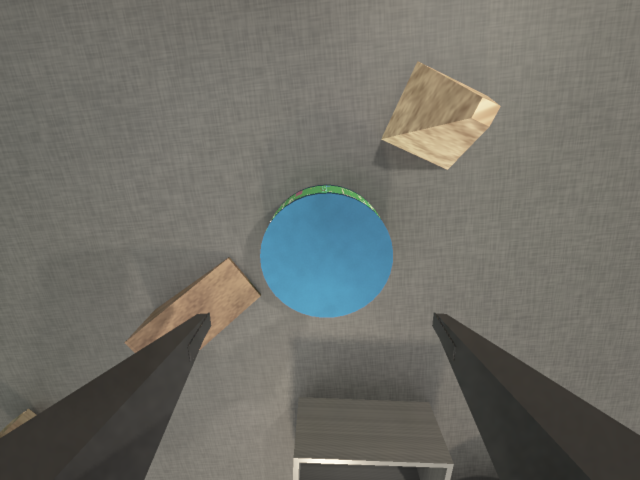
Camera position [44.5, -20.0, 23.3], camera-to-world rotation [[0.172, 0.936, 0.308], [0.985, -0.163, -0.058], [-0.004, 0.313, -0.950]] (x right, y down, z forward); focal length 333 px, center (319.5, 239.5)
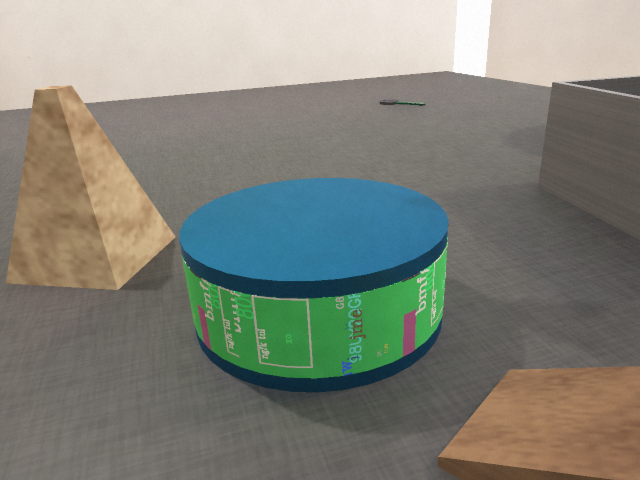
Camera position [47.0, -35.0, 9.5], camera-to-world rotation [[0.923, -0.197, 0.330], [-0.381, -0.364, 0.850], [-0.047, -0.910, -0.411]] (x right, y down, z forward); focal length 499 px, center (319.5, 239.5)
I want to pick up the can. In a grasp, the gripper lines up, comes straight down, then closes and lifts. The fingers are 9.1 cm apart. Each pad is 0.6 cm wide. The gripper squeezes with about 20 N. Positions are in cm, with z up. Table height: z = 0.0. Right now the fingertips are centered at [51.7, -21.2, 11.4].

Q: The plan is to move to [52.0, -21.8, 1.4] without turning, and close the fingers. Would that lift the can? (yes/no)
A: no

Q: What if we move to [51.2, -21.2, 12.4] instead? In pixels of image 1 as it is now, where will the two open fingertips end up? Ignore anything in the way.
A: [198, 321] and [440, 321]

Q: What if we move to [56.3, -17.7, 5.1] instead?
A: [317, 319] and [463, 319]

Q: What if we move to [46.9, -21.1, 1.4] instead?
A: [240, 173] and [380, 173]
